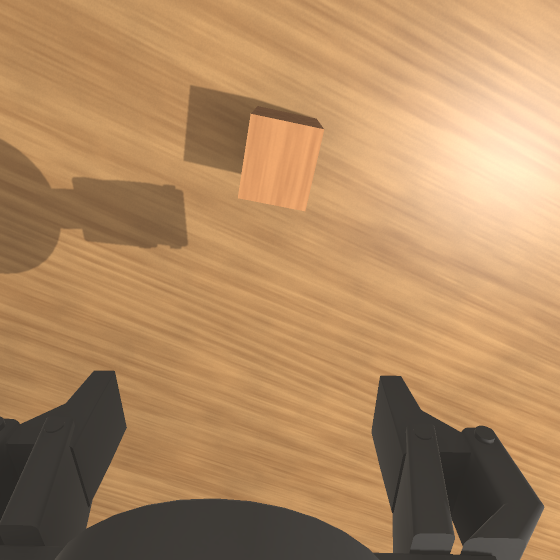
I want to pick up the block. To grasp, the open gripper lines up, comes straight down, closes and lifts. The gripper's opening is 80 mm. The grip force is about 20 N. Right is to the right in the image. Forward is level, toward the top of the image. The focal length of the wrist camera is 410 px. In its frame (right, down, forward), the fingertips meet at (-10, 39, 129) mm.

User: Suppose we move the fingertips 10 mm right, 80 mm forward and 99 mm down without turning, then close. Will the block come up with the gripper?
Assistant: Yes.

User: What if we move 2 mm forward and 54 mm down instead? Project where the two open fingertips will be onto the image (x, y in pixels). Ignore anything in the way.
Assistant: (165, 307) and (351, 310)

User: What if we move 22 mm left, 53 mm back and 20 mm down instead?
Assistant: (108, 461) and (299, 465)

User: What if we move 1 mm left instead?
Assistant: (118, 400) and (372, 405)

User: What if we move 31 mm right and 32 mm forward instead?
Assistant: (212, 313) and (500, 318)

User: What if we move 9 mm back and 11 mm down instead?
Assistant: (137, 397) and (367, 401)

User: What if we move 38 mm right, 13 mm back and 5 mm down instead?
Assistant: (245, 420) and (482, 425)

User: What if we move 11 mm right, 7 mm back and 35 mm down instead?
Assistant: (182, 351) and (383, 355)

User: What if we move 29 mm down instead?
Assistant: (148, 346) and (360, 350)
